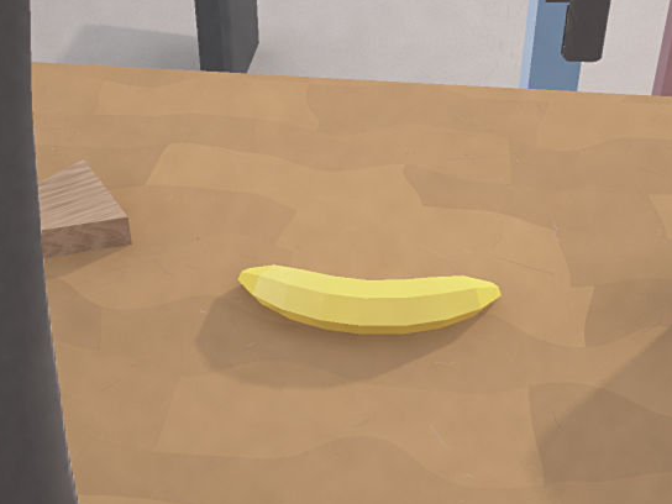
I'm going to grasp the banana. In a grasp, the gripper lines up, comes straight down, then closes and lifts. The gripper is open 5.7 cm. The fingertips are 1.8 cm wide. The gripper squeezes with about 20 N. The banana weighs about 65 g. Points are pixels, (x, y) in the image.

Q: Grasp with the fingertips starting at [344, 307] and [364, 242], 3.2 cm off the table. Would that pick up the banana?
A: No
